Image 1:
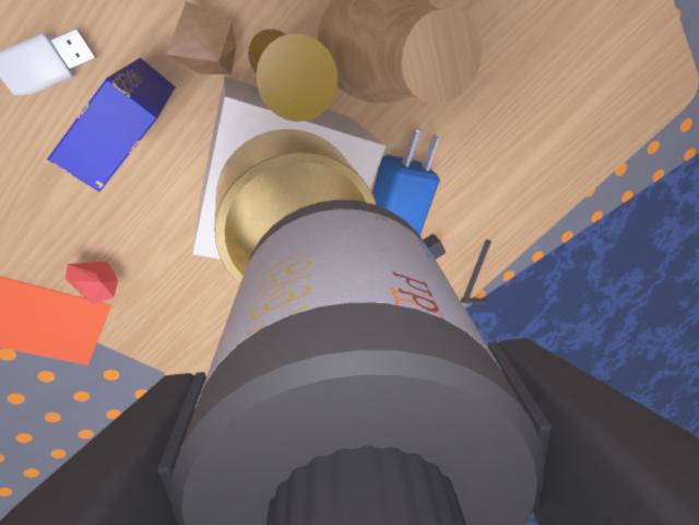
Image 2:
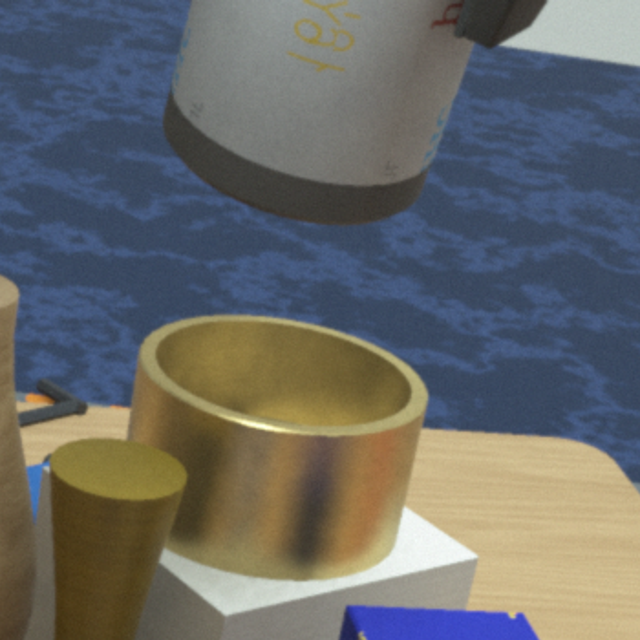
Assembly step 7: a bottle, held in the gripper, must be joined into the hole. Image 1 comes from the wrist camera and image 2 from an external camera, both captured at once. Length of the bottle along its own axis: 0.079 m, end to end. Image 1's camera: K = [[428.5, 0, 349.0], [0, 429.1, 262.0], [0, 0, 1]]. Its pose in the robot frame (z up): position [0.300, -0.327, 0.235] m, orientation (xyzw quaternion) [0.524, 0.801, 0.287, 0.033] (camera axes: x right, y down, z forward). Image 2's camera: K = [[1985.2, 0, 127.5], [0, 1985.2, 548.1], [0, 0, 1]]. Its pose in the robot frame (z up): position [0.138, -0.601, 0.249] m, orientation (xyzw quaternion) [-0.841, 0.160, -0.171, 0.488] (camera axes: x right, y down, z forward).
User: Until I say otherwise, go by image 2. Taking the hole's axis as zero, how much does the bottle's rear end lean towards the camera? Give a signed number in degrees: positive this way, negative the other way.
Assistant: 10
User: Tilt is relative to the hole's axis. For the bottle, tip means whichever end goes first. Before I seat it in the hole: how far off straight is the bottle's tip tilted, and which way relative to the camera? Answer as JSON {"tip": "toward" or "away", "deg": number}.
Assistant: {"tip": "away", "deg": 10}
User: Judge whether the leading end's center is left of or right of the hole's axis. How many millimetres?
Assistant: left, 6 mm
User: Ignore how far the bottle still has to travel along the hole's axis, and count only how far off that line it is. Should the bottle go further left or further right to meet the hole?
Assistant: right
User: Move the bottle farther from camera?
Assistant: Yes
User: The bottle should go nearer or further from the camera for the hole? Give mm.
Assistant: Further, 1 mm.
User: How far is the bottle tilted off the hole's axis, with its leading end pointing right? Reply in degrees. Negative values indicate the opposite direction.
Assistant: -6
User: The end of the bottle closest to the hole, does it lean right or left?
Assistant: It leans left.
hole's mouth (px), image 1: [300, 234]
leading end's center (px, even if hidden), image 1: [341, 289]
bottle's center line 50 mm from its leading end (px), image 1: [354, 424]
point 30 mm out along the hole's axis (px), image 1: [315, 275]
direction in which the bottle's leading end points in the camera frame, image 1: [-0.06, -0.42, 0.91]
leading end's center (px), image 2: [290, 158]
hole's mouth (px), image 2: [283, 370]
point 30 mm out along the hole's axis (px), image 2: [308, 235]
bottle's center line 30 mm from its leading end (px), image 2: [332, 19]
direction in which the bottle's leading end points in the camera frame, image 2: [-0.21, 0.76, 0.62]
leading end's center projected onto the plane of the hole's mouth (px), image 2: [253, 368]
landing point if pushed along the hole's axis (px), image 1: [312, 222]
